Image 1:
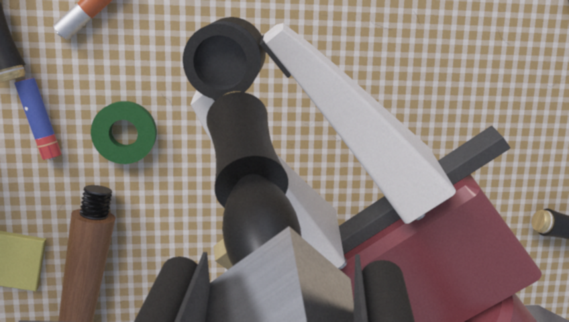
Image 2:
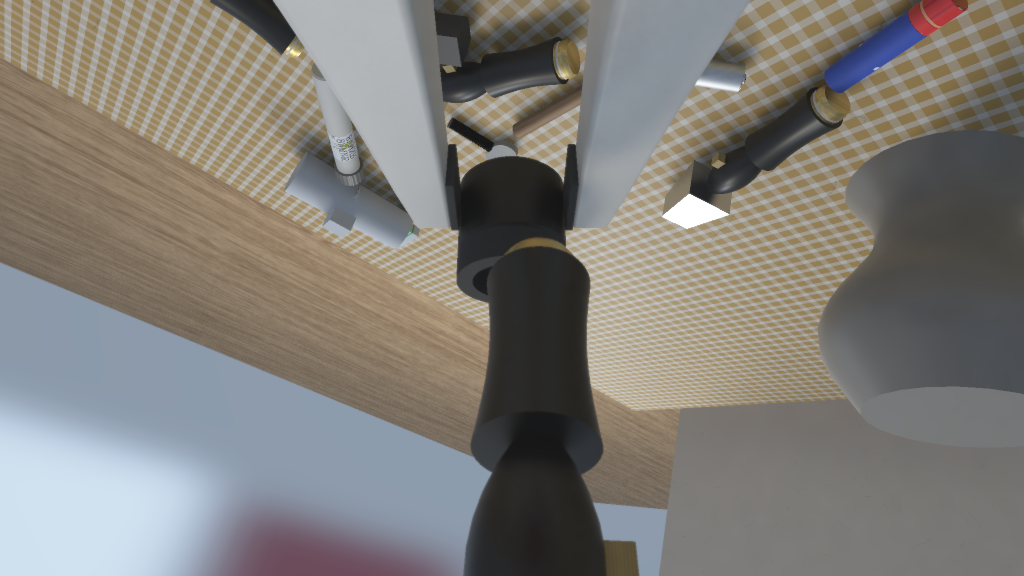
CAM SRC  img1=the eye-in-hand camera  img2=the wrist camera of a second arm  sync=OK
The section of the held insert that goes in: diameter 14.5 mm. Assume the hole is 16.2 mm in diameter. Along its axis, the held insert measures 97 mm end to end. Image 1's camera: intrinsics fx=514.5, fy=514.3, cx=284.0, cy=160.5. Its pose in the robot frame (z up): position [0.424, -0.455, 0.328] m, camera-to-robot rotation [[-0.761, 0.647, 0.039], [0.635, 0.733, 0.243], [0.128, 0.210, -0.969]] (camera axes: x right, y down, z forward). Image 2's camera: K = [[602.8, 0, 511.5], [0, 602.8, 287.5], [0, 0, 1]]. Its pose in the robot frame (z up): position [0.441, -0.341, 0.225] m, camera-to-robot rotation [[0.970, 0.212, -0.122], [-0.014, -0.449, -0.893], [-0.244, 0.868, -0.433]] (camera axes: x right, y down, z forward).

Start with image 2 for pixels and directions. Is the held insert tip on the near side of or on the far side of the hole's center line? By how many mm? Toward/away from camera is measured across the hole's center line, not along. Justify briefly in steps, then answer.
Image 2: tip at [538, 264], hole at [511, 282]
Image 1: tip at [235, 110], hole at [220, 63]
Let g be the gap along the axis, d the offset away from image 2's camera, and s the offset to the right in image 2
s ≈ 5.2 mm
In image 2 it looks -3.3 mm out along the axis: 0.9 g + 0.44 d - 0.01 s = -3.3
In image 1 it looks 13.3 mm across the axis (down is positive): -1.0 d - 0.02 s = 13.3
Solving: g = 2.9 mm, d = -13.4 mm
Answer: 13.4 mm to the near side
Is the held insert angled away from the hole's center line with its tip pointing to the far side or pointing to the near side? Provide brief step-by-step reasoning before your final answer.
If it were straight, the held insert would be seen about 62° from end-on
It's seen about 42° from end-on
Its rear end leans 62 - 42 = 20° to the near side, so its tip points to the far side
Answer: Far side
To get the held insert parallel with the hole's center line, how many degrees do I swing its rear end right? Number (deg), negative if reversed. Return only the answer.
+2
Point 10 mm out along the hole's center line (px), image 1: [213, 69]
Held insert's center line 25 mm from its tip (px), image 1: [245, 156]
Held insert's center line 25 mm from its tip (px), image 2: [537, 373]
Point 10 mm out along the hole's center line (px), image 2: [511, 327]
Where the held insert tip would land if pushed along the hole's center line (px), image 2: [538, 249]
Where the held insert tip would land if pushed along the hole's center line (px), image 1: [236, 107]
